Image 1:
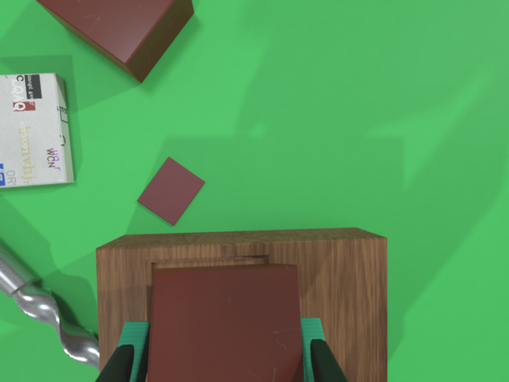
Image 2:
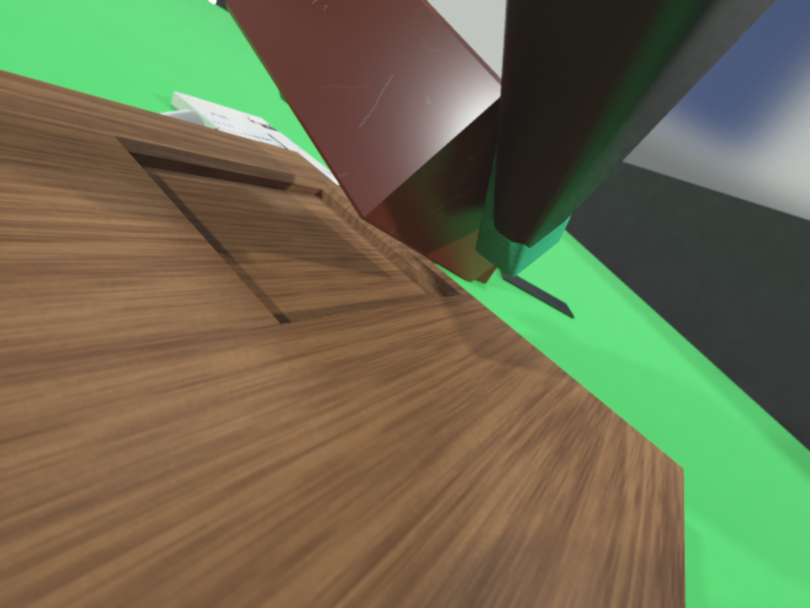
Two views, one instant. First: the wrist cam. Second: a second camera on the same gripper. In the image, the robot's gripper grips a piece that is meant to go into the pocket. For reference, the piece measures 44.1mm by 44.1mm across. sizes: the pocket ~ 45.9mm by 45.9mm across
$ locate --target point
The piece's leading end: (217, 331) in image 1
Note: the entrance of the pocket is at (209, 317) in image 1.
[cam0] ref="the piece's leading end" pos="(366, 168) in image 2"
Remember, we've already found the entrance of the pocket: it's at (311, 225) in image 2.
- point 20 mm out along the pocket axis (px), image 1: (205, 348)
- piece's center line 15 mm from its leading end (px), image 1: (228, 344)
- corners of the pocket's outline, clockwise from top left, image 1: (149, 263), (265, 258), (266, 368), (152, 377)
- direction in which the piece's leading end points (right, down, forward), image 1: [-0.34, 0.23, 0.91]
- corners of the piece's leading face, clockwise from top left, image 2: (227, 10), (369, 144), (466, 281), (360, 218)
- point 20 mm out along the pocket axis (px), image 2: (355, 126)
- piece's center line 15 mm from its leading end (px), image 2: (431, 107)
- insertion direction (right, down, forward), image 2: [-0.48, 0.78, 0.41]
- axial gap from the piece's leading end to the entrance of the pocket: 14.8 mm
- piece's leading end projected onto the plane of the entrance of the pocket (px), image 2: (332, 237)
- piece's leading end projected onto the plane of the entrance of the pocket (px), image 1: (219, 310)

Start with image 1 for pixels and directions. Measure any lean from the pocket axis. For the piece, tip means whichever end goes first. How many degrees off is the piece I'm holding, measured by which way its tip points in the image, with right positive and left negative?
-13°

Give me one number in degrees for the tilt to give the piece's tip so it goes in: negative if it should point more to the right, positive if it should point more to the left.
-13°

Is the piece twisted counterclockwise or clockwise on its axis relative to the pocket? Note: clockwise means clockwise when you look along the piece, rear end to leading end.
clockwise

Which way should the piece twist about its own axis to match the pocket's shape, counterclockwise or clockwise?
counterclockwise

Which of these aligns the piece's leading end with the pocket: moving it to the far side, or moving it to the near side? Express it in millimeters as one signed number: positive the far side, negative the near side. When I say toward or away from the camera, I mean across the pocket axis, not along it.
3.0

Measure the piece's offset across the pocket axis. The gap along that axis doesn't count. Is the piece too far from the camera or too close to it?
Too close to the camera, by 3.0 mm.

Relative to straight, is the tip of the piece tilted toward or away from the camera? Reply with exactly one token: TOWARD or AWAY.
AWAY

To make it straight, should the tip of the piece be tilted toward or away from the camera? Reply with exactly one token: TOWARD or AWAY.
TOWARD

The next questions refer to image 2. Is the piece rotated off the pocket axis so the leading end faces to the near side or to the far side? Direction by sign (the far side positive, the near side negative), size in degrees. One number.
-1

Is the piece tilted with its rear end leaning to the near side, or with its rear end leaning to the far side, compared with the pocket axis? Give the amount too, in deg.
1° to the far side

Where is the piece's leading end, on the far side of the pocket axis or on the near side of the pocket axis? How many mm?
0.7 mm to the near side
